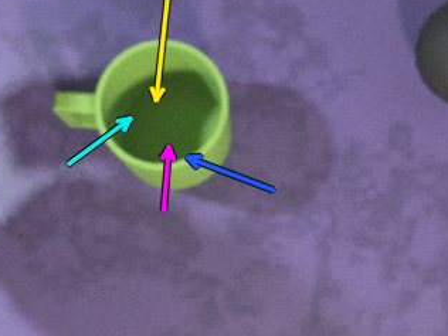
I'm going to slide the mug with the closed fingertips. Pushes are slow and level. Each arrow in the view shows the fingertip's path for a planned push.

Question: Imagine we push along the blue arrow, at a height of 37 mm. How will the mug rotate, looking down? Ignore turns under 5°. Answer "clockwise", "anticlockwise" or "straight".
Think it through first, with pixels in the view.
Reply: The push goes from (273, 189) to (188, 157).
In the view, it goes mostly left.
The center of mass is at (160, 120).
The push's line passes below the center of mass.
Pushing left, below the center of mass, turns it clockwise.
Answer: clockwise
